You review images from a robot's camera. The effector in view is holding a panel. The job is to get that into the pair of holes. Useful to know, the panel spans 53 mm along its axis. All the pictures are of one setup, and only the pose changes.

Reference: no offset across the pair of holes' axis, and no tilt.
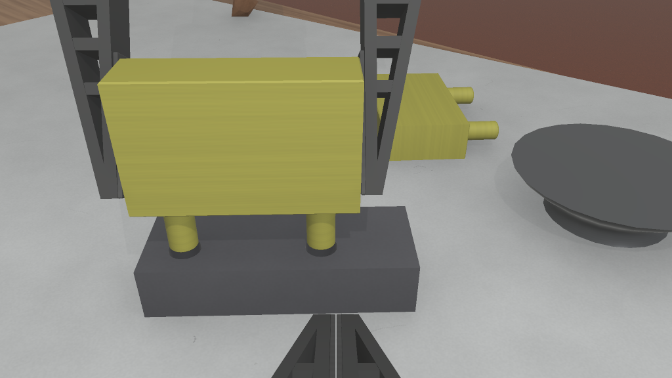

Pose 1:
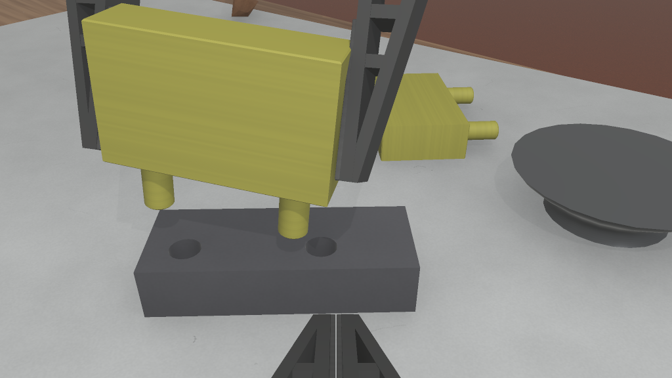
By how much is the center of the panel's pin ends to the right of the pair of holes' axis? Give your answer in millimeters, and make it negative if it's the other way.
-7.0
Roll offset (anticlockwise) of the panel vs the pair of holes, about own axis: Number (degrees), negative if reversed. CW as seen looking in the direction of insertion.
-15
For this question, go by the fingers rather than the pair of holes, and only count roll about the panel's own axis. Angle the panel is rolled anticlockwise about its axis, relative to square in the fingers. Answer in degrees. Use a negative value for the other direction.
4
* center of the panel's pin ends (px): (225, 216)

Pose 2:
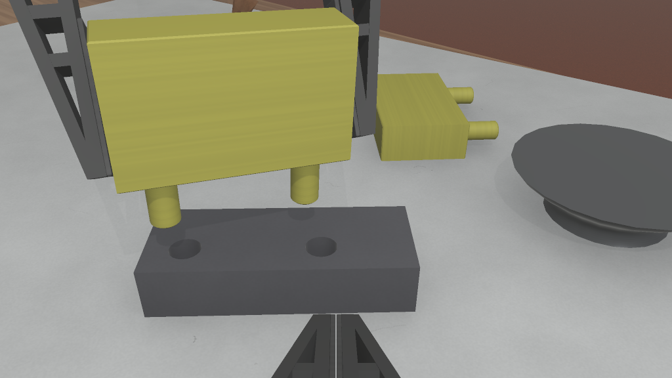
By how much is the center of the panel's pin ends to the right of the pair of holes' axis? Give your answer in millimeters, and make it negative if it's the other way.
-3.2
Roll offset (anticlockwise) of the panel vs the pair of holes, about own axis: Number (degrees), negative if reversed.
18
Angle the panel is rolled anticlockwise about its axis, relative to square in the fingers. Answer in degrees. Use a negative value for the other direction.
1
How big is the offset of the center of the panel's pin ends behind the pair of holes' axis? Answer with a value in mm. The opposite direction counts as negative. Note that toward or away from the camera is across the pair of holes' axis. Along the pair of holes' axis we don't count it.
3.4
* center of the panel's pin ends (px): (238, 209)

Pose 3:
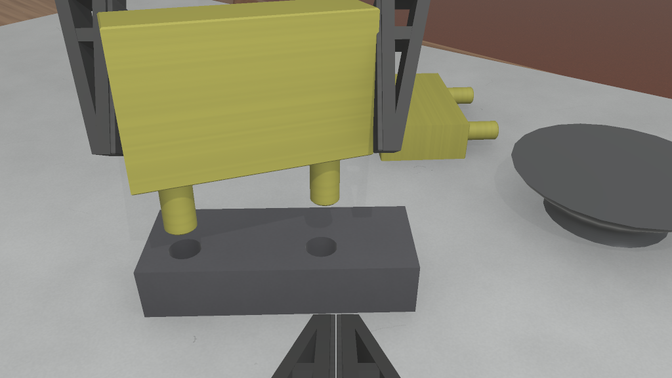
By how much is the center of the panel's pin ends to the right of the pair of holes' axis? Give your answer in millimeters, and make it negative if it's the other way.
1.7
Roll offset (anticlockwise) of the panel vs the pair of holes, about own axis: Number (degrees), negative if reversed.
21
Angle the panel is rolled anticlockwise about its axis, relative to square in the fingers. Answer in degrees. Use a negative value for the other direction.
21
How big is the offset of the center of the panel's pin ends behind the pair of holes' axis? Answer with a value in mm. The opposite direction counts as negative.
-5.5
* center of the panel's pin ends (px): (256, 213)

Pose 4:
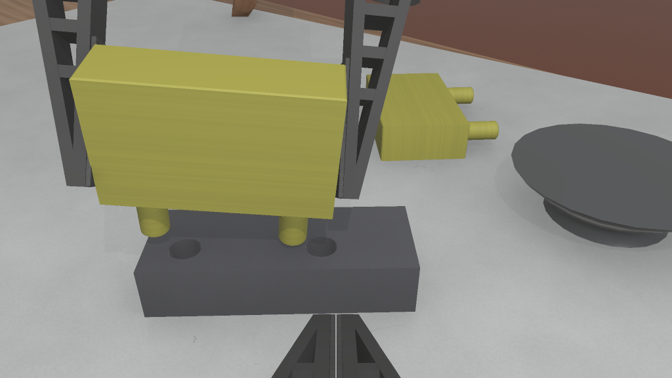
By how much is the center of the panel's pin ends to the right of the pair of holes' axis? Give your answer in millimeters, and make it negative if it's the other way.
-7.8
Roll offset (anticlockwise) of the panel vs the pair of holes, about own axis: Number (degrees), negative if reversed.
-1
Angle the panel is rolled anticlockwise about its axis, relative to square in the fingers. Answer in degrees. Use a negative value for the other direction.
-5
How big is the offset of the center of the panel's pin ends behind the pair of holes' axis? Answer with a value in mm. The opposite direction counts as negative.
4.1
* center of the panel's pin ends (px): (224, 232)

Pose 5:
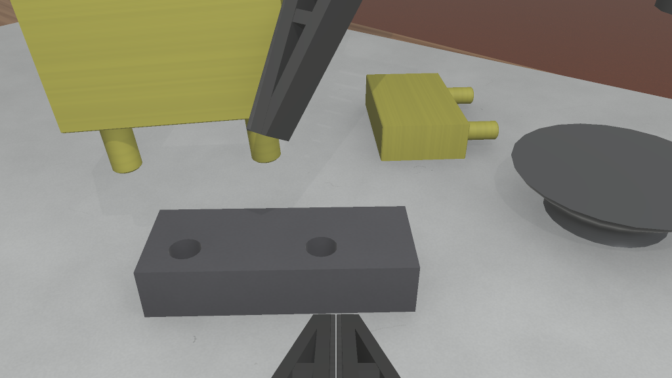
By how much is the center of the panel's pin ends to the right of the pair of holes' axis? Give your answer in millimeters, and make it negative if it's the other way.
-12.9
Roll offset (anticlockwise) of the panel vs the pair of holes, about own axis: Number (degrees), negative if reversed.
-1
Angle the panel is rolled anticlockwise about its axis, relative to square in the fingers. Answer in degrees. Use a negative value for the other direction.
29
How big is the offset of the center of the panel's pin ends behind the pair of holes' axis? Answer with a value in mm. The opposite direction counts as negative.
12.4
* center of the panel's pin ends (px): (197, 162)

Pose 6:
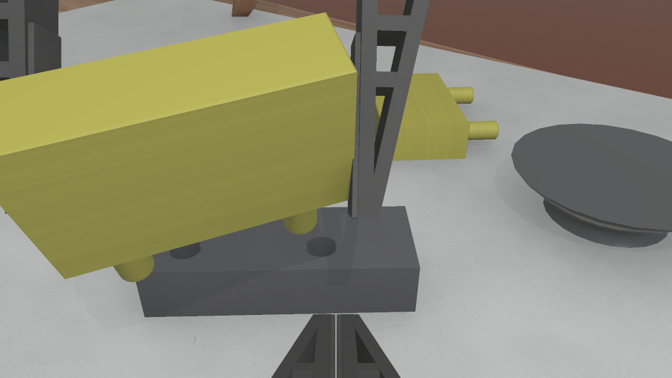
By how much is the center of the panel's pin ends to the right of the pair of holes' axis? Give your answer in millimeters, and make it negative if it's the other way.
-8.3
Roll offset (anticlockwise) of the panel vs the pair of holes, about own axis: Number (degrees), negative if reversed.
17
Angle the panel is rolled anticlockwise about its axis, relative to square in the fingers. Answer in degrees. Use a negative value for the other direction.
18
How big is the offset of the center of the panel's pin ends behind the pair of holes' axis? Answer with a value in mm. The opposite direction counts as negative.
-21.3
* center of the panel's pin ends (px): (221, 243)

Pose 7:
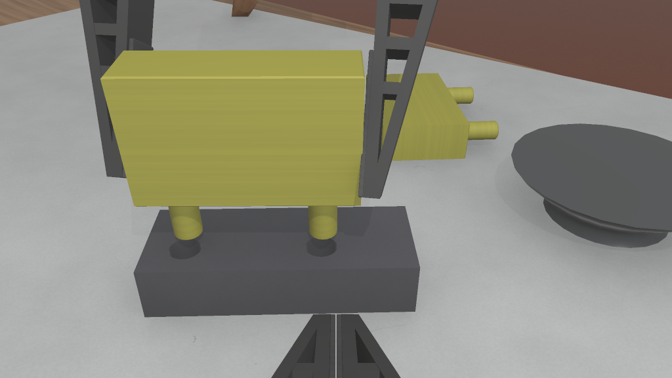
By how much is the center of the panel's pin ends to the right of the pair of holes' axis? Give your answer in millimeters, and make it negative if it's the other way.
1.2
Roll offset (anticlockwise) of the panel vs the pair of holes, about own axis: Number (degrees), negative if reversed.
-1
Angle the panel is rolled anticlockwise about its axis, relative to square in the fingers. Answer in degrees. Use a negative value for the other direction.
9
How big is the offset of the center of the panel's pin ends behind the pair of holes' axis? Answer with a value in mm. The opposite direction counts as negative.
3.8
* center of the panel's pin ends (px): (256, 232)
